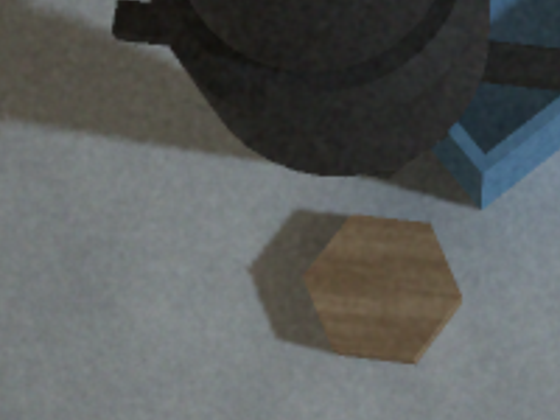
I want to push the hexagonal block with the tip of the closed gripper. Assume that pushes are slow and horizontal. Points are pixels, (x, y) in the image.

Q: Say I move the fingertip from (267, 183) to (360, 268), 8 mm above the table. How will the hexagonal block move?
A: It slides along with almost no turn.
